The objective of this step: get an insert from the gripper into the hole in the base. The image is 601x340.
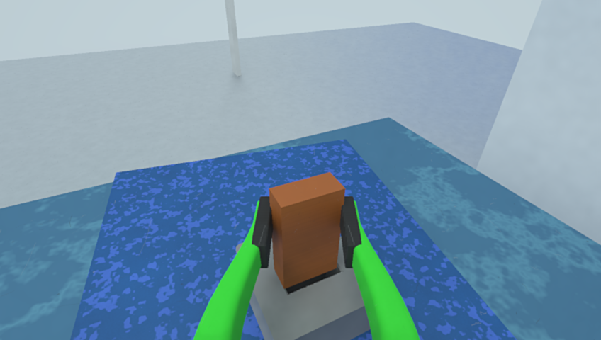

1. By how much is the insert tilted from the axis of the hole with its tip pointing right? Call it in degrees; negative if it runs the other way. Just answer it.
0
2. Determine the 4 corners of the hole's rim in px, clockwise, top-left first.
x=276, y=271, x=327, y=251, x=341, y=270, x=288, y=293
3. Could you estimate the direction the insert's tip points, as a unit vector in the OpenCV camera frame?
[-0.02, 0.81, 0.58]
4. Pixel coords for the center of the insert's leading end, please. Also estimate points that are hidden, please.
x=305, y=268
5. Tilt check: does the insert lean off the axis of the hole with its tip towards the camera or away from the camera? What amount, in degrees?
0 degrees
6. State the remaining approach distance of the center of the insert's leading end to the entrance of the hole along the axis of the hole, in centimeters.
0.26 cm
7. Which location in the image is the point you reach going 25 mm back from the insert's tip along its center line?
x=306, y=239
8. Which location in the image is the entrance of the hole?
x=309, y=271
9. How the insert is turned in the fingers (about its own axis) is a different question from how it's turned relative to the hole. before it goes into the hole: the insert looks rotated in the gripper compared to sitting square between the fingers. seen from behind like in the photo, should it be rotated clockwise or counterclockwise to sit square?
clockwise
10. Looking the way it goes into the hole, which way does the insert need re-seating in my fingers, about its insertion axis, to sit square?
Clockwise
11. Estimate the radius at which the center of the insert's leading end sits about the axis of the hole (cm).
0.24
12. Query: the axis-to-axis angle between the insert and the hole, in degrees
0
